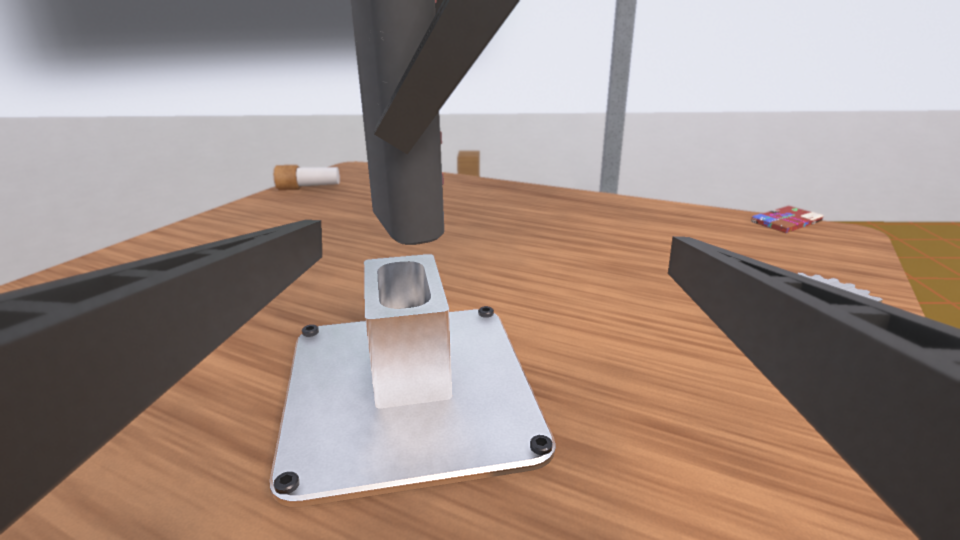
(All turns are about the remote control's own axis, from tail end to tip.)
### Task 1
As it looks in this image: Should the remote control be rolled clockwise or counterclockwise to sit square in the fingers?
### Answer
clockwise
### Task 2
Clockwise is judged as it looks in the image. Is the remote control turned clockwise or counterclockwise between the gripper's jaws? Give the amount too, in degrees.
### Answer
counterclockwise, 12 deg
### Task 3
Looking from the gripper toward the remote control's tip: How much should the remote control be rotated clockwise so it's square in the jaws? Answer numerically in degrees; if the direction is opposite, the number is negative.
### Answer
12
